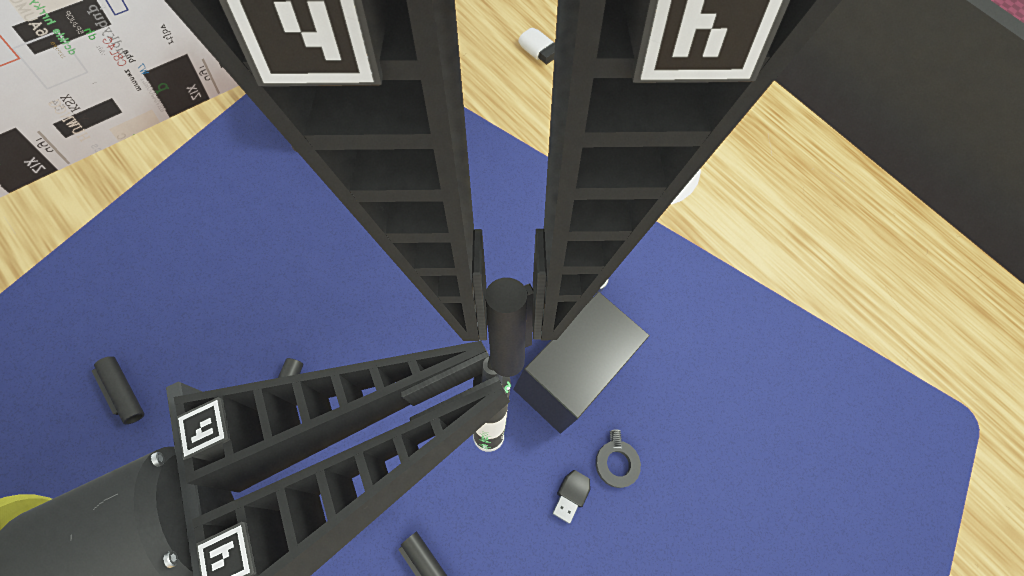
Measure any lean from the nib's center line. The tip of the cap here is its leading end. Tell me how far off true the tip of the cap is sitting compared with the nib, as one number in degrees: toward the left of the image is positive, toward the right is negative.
-3°

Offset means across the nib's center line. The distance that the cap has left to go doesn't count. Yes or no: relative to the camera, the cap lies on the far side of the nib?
No

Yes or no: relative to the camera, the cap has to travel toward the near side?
No

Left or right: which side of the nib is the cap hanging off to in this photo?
right

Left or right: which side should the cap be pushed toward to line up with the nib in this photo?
left
